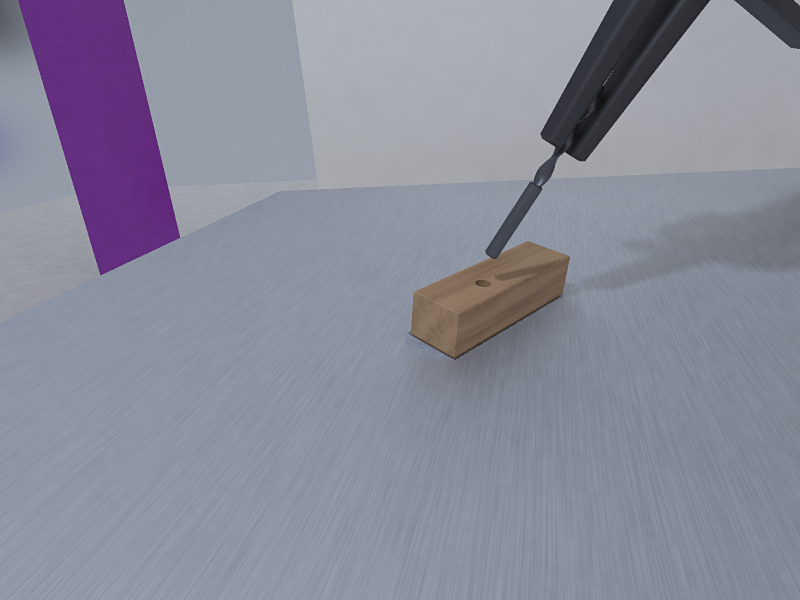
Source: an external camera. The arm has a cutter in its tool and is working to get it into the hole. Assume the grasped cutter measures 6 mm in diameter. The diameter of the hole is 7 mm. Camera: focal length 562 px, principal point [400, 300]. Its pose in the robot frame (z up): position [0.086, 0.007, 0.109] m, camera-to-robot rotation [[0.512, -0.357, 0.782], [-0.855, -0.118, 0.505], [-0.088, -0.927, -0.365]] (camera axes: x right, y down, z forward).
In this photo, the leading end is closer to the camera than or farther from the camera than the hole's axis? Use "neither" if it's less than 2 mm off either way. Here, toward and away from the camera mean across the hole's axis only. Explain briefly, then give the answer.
Leading end at [490, 255], hole at [483, 283]
Gap along the axis ≈ 13.5 mm
Pushed straight in, it lands at [486, 284]
Its miss has a component of 0.2 px closer to the camera
Scale that way ≈ 1.03 px/mm
Offset = 0.2 / 1.03 = 0.2 mm
Answer: neither
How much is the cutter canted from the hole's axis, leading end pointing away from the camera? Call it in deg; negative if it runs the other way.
-9
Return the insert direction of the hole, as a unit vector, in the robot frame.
[0.05, 0.18, -0.98]
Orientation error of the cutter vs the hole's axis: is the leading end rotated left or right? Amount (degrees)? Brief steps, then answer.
Leading end at [490, 255]
30 mm back along its center line: [530, 194]
If it were straight, that would be at [499, 186]
The difference has a component of 32.1 px right
At about 2.54 px/mm, that's 32.1 / 2.54 = 12.6 mm
Its rear end leans asin(12.6 / 30) = 25° that way, so its leading end points left
Answer: left, 25°
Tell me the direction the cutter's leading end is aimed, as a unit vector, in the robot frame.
[-0.24, 0.50, -0.83]
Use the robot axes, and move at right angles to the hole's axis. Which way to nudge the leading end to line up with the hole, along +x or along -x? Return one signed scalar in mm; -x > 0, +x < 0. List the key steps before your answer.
Move right ≈ -1.4 mm, along [0.34, -0.93, -0.15]
Move farther from the camera ≈ 0.2 mm, along [0.94, 0.33, 0.10]
x: -1.4 × 0.34 + 0.2 × 0.94 = -0.3 mm
Answer: 0.3
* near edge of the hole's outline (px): [482, 287]
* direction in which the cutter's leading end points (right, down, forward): [-0.48, 0.80, 0.37]
